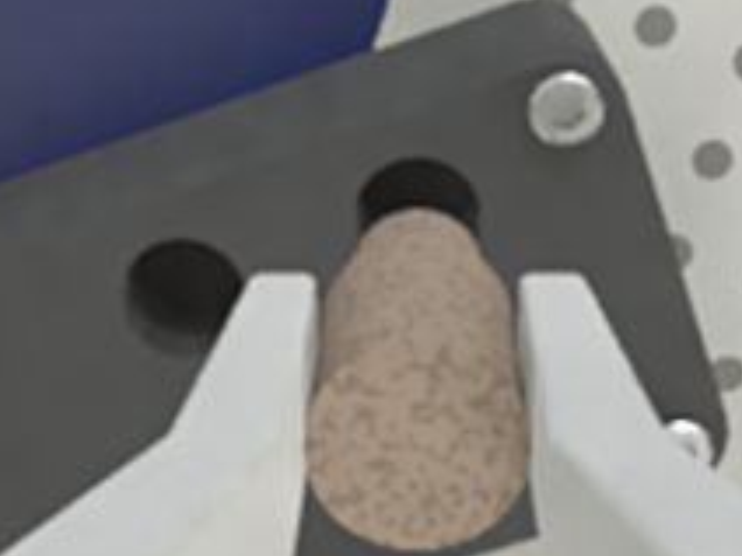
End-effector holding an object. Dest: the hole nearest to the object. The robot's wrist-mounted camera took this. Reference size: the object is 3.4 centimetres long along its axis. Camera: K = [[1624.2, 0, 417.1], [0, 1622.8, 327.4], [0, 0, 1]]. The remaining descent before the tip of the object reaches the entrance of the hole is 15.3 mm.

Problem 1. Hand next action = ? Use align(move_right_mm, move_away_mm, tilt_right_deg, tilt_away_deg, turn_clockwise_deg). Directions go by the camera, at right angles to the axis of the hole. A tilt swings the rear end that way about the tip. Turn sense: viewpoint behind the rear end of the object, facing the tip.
align(0.0, 0.2, 0, 0, 0)
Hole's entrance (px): (417, 219)
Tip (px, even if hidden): (417, 270)
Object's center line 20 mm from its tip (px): (417, 361)
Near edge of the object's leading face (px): (417, 211)
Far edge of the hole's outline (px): (417, 280)
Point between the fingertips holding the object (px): (417, 337)
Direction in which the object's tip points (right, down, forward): [0.00, -0.35, 0.94]
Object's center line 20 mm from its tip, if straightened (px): (418, 361)
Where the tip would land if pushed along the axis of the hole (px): (417, 217)
